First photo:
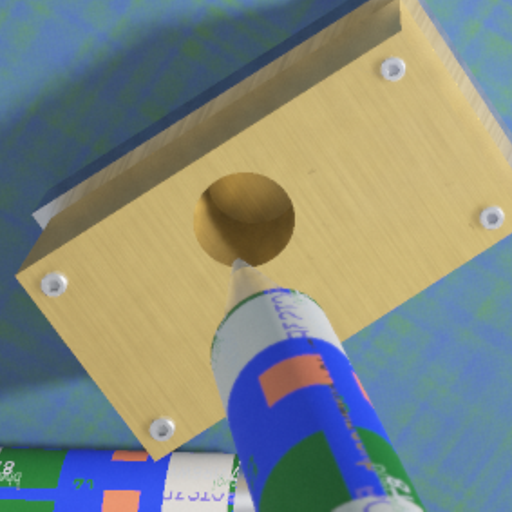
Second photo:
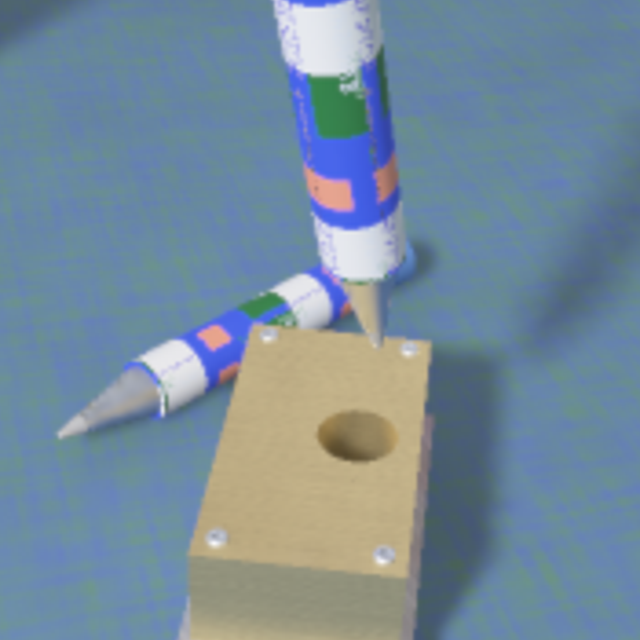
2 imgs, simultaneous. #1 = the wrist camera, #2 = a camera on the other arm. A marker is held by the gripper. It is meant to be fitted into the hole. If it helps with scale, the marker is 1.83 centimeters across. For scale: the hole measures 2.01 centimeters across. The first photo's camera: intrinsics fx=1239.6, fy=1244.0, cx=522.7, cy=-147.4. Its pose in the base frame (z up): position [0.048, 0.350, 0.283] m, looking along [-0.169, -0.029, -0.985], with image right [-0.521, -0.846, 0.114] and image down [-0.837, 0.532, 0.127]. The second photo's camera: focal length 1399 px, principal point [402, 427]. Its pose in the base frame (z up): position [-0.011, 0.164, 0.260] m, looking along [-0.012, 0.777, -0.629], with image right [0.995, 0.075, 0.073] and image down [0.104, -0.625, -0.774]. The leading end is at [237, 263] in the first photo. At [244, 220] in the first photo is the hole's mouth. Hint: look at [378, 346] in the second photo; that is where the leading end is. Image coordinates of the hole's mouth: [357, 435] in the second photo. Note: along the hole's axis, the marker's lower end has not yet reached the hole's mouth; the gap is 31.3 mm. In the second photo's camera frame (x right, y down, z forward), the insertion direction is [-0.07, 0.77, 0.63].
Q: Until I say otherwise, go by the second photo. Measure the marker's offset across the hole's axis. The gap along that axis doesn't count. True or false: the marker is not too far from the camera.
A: True
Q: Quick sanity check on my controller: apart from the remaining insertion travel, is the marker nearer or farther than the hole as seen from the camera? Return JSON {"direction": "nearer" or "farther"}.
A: {"direction": "nearer"}
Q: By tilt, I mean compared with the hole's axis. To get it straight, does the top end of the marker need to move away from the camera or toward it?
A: Away
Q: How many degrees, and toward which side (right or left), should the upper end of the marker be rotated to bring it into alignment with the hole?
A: 9° to the right
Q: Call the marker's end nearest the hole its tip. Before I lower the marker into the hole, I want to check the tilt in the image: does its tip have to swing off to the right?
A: No
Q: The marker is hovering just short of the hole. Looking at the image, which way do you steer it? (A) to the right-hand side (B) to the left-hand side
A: B
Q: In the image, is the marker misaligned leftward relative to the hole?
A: No
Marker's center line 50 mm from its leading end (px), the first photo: [299, 415]
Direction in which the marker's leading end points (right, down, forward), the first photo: [-0.38, -0.11, 0.92]
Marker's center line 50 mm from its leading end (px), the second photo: [353, 182]
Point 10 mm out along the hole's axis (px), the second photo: [359, 404]
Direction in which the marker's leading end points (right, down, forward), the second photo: [0.09, 0.61, 0.79]
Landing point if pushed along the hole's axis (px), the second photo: [370, 450]
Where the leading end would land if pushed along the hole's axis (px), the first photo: [255, 192]
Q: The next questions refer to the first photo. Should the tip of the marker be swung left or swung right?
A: It should be swung right.
